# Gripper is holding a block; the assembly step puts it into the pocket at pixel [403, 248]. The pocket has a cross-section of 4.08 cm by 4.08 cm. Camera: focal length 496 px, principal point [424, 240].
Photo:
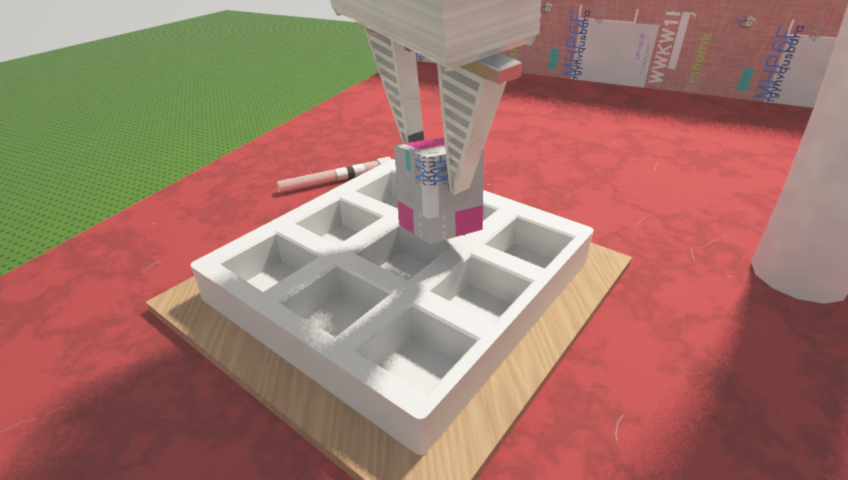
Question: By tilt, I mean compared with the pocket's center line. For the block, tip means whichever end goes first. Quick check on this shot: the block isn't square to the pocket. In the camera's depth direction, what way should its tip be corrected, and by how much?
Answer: Away from the camera, 11°
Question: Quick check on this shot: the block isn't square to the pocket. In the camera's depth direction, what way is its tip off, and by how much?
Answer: Toward the camera, 11°
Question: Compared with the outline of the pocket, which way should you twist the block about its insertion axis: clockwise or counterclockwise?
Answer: Twist it counterclockwise.
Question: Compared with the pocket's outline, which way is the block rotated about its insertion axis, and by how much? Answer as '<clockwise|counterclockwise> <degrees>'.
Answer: clockwise 21
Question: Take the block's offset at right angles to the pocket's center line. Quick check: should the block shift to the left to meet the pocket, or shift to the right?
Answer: It should shift to the left.
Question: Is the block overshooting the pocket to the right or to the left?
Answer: right
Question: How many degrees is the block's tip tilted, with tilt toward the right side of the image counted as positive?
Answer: 2°
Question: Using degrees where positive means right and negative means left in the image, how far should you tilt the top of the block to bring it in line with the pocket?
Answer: 2°
